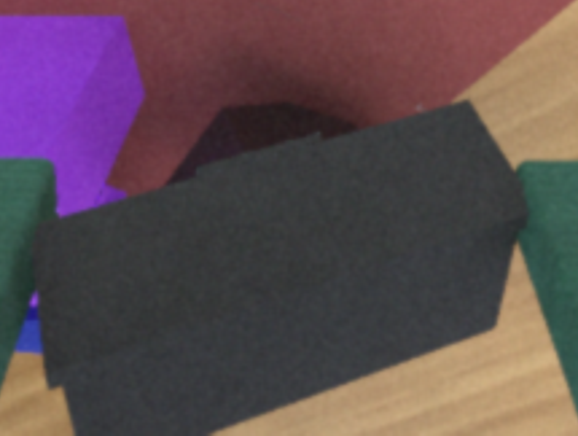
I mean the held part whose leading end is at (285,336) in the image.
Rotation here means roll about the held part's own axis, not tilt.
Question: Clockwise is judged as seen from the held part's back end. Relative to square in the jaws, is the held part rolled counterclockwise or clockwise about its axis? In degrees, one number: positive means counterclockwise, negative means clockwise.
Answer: 19
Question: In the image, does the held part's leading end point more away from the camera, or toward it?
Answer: away
